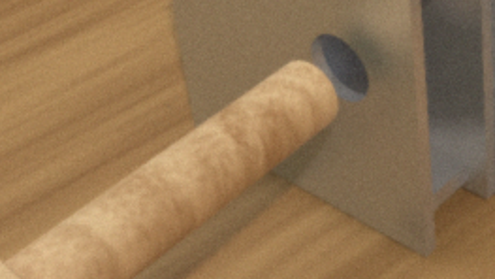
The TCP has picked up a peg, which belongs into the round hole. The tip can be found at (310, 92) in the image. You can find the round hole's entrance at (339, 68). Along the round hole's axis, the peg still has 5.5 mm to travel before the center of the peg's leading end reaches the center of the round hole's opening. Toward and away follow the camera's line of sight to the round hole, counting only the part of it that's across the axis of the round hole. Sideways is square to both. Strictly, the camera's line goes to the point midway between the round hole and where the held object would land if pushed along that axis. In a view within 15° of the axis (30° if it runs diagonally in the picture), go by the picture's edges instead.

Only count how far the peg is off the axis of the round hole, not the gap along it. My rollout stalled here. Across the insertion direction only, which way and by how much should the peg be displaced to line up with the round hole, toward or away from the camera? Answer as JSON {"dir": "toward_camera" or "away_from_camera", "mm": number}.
{"dir": "toward_camera", "mm": 0.7}
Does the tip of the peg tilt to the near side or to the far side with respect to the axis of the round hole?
far side
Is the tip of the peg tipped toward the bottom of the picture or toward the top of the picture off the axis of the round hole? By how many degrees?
0°
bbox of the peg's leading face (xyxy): [284, 62, 336, 121]
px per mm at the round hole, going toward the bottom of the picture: 7.4
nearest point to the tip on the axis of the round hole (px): (311, 88)
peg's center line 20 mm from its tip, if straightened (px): (199, 175)
